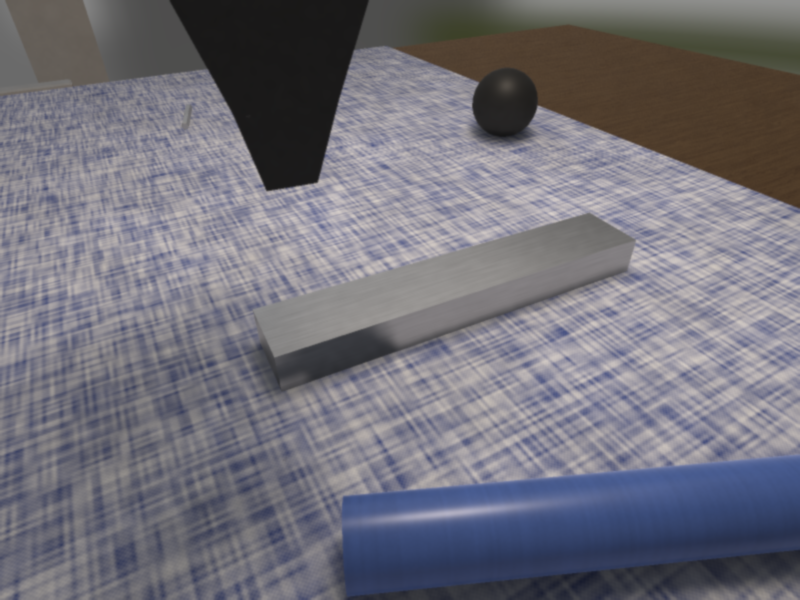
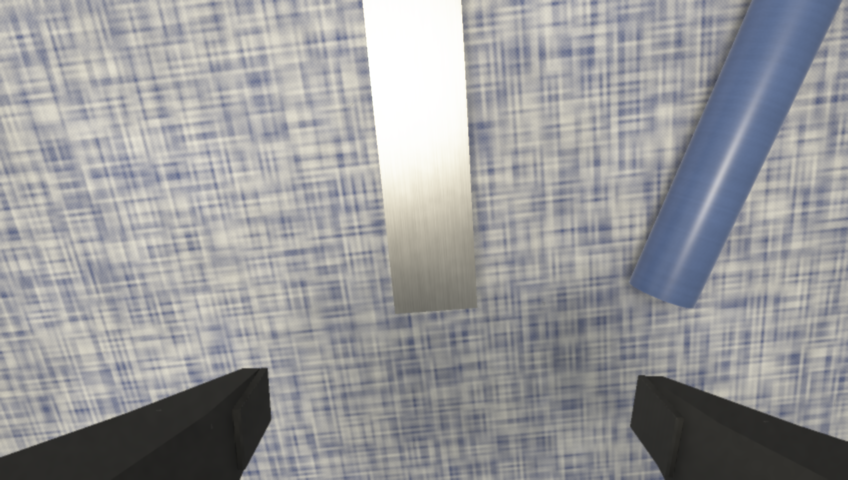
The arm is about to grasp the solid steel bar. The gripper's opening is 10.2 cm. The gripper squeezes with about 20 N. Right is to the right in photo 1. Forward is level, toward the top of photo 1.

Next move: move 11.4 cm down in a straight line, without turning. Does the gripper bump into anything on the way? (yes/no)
no
